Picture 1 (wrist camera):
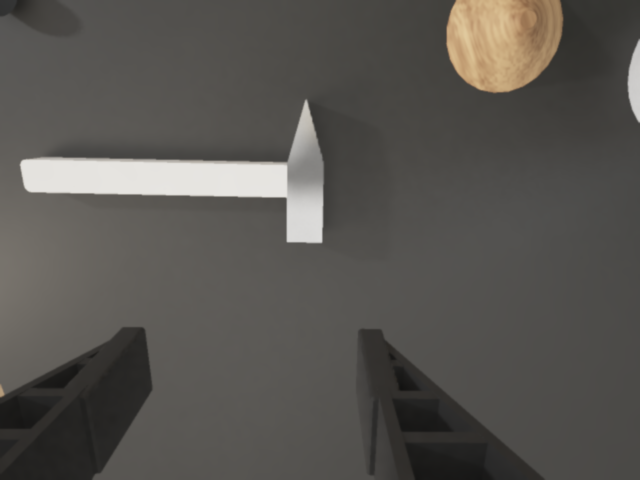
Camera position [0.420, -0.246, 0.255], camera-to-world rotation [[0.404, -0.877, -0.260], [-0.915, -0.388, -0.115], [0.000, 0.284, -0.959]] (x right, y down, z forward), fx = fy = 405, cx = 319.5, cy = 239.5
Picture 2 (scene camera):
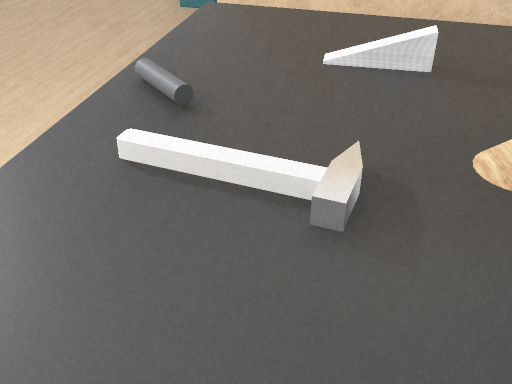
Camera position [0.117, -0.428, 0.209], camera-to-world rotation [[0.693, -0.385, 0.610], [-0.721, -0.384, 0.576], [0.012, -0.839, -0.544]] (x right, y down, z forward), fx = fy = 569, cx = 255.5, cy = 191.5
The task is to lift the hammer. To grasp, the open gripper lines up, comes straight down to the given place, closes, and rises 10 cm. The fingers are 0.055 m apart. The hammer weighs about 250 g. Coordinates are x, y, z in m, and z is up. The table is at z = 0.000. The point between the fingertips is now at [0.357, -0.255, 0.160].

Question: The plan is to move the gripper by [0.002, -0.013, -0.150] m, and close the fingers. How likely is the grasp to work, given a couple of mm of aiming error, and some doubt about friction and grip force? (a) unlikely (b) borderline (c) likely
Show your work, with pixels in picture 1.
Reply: Open fingertips: [267, 227] and [355, 228]
Their height above the table: 0.010 m
Way in: clear.
The fingers overlap it by 0.011 m from their tips.
Width at the pads: 0.021 m
Once gripped, the pads press on it head-on.
Weight: about 250 g
Center of mass: [289, 184], 0.030 m horizontally from the middle of where it's gripped
The pads can hold that.
Answer: c

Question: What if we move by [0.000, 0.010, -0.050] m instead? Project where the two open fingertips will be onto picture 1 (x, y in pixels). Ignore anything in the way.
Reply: [177, 275] and [321, 276]

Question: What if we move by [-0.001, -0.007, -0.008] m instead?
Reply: [183, 355] and [374, 357]

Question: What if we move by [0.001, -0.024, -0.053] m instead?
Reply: [261, 302] and [400, 303]

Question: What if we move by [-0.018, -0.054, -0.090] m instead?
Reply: [314, 324] and [423, 325]

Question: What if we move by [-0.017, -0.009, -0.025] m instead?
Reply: [189, 367] and [351, 368]

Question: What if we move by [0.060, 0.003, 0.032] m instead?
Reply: [163, 151] and [530, 154]

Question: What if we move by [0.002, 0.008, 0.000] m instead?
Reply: [123, 342] and [333, 344]
